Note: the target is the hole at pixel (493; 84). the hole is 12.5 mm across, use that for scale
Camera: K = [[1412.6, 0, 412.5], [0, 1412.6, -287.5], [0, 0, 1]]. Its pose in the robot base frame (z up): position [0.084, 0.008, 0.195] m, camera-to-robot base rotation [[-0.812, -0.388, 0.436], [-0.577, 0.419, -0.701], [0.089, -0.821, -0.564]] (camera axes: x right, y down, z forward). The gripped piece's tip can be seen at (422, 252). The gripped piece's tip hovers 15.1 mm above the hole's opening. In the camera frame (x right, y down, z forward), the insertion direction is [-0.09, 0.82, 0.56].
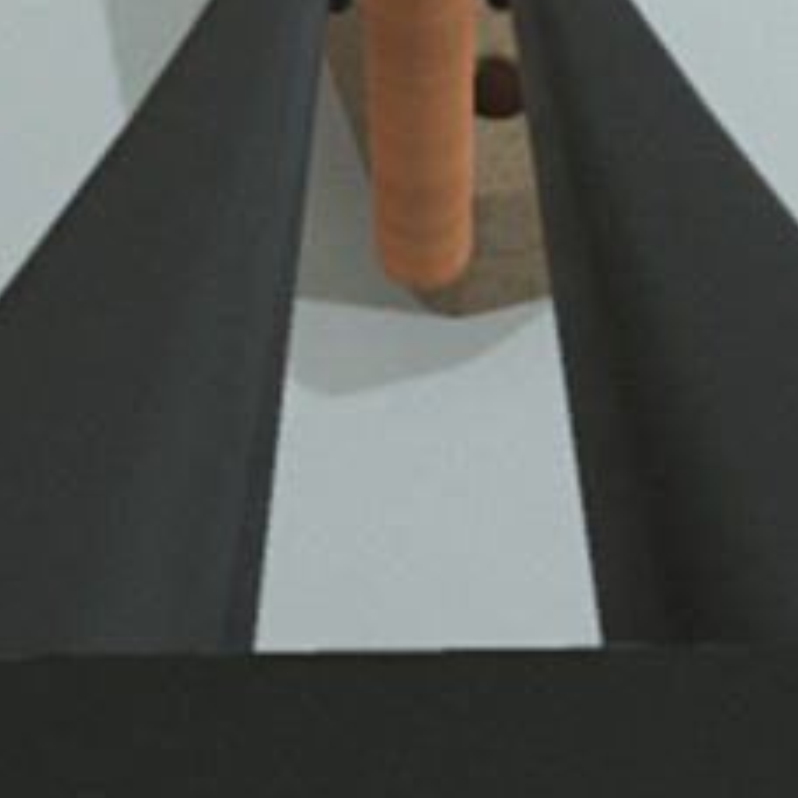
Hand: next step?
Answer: Swing the gripped piece's back end 5.8 deg right, pivoting on its tip. Move the gripped piece 5.6 mm right and 41.4 mm farther from the camera. Then slide it straight in.
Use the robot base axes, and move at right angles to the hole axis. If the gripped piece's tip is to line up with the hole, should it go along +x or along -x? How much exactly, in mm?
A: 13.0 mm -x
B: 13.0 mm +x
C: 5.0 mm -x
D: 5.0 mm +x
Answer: B
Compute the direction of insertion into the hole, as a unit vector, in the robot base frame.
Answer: [0.00, 0.00, -1.00]
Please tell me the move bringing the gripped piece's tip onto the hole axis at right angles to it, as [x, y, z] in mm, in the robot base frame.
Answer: [13.0, -39.7, 0.0]
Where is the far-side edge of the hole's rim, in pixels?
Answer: (497, 54)
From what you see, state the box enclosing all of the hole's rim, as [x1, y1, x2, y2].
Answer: [452, 53, 534, 117]
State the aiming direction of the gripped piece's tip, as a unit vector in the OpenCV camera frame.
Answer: [0.01, 0.83, 0.56]
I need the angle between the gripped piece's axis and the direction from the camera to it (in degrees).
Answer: 35.0 deg
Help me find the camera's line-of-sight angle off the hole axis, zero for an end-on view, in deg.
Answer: 41.6 deg
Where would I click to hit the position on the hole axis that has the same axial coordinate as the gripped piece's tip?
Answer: (505, 14)
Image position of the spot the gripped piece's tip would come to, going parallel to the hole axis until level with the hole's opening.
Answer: (411, 324)
